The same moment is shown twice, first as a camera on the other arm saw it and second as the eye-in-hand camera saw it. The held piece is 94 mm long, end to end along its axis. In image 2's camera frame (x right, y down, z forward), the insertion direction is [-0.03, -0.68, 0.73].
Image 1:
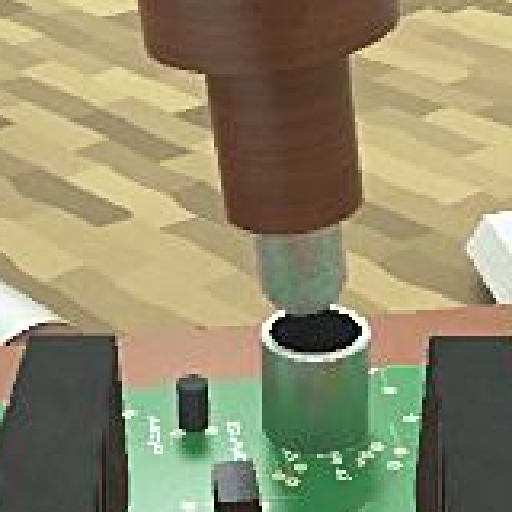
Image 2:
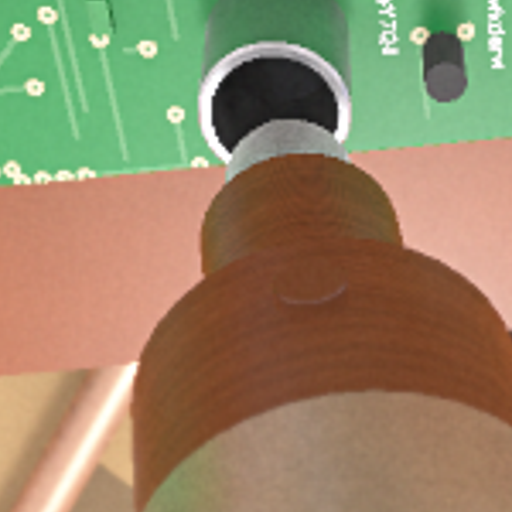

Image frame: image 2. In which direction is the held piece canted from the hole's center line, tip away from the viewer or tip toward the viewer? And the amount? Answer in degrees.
0.6 degrees away

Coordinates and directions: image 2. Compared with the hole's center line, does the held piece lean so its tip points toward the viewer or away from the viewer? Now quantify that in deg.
0.6 degrees away

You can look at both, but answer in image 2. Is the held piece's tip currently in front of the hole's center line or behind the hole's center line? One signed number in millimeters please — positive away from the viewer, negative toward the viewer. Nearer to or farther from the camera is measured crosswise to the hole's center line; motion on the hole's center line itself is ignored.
3.1

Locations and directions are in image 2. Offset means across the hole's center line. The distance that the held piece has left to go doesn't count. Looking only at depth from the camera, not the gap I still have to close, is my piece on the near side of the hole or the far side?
It's on the far side.

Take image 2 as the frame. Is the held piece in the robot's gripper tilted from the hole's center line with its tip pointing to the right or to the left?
left

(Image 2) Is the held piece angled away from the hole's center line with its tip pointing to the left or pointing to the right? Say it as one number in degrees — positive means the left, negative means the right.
6.0
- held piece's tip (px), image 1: (306, 297)
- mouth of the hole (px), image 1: (315, 330)
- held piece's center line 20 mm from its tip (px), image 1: (289, 165)
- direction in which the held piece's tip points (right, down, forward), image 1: [0.12, 0.85, 0.51]
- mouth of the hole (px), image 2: (274, 115)
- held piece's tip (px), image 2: (286, 161)
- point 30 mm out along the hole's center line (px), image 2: (266, 289)
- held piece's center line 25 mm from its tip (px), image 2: (311, 306)
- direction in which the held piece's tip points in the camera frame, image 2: [-0.13, -0.67, 0.73]
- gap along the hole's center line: 3.4 mm
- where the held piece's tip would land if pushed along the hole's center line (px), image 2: (287, 143)
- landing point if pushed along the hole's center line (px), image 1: (306, 319)

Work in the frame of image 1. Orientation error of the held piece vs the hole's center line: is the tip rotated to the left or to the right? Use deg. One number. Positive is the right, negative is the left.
6.0

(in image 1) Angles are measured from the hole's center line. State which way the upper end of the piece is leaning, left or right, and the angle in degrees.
Left, 6.0 degrees
